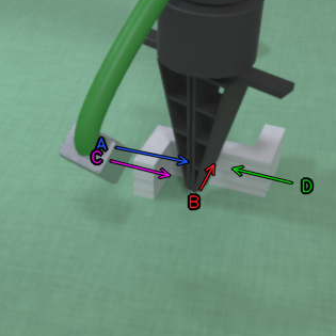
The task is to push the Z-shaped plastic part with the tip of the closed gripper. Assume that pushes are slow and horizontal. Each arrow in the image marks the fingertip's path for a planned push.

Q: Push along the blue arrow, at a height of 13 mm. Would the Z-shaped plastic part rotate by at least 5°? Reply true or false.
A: false
